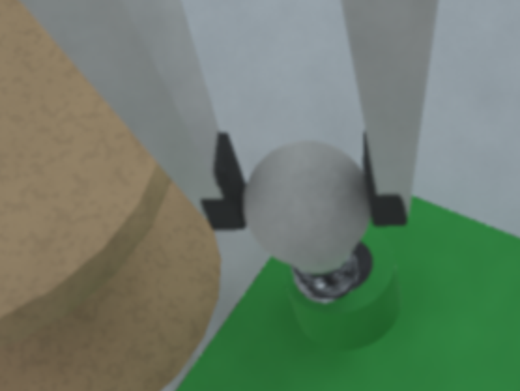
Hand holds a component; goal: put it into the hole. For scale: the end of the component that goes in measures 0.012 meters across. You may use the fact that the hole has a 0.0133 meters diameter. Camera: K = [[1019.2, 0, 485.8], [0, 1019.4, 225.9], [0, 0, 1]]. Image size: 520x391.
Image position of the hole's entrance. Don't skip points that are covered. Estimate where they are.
(338, 264)
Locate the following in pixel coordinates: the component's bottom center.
(327, 275)
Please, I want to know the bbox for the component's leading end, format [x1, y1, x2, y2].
[296, 249, 357, 303]
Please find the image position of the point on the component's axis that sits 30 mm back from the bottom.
(304, 187)
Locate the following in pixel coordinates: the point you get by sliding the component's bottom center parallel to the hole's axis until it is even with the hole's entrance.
(329, 284)
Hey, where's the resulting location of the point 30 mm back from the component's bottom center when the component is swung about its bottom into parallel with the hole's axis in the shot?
(299, 179)
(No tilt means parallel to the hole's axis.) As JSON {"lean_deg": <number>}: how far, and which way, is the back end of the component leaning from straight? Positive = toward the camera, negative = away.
{"lean_deg": 3}
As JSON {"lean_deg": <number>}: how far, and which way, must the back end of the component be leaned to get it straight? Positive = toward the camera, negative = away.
{"lean_deg": -3}
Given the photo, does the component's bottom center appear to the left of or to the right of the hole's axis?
Left
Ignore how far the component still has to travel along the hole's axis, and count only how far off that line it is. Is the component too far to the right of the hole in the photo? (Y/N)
N
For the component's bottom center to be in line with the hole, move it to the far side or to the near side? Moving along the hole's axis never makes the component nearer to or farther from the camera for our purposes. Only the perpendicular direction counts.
Far side
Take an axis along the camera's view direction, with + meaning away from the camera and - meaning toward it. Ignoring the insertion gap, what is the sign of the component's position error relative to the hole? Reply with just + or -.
-
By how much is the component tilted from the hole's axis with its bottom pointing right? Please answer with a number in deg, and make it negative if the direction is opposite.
-1
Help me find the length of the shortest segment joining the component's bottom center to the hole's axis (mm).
4.5 mm
